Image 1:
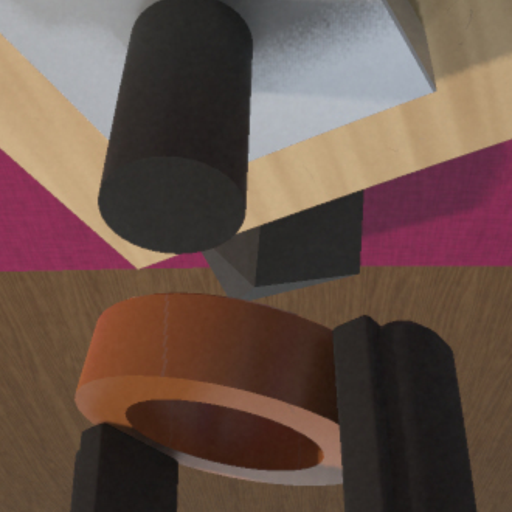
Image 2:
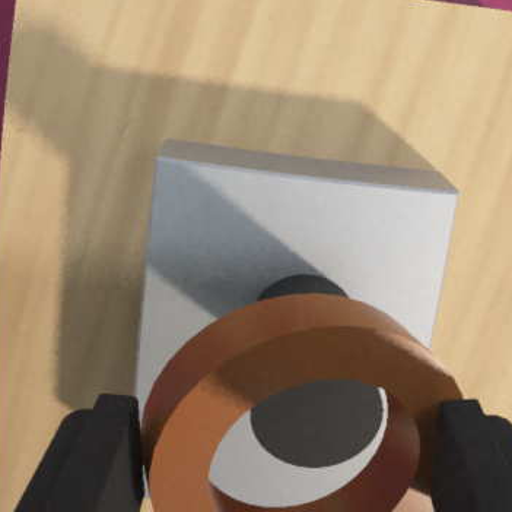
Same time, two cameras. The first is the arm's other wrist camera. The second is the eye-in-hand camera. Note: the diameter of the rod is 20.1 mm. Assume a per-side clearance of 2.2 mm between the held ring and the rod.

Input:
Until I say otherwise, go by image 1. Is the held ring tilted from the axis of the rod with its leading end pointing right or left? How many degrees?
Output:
Right, 9°
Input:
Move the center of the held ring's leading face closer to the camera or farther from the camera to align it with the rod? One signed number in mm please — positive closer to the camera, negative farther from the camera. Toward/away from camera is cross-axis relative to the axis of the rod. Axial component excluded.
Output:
4.6
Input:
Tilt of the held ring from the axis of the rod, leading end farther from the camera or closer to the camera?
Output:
Closer
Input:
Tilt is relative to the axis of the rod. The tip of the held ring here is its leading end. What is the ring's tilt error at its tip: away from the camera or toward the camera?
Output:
The tip is off by 9° toward the camera.
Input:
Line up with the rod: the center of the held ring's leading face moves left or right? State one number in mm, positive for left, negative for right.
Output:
10.4
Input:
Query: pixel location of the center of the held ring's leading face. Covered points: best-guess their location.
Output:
(241, 363)
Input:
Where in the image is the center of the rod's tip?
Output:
(171, 208)
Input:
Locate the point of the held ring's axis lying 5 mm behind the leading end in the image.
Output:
(232, 400)
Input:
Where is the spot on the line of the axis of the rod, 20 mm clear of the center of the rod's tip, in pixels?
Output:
(157, 334)
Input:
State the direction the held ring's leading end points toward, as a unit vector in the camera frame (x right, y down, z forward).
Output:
[0.21, -0.89, 0.41]
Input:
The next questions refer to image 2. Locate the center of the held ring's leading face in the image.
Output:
(293, 429)
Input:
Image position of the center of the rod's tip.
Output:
(317, 415)
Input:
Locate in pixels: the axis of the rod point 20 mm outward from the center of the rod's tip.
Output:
(328, 491)
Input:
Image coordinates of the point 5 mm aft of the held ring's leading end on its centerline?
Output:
(305, 449)
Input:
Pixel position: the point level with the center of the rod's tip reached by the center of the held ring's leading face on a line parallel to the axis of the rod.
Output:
(286, 356)
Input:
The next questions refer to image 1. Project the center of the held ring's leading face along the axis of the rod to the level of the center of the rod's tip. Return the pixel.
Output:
(246, 235)
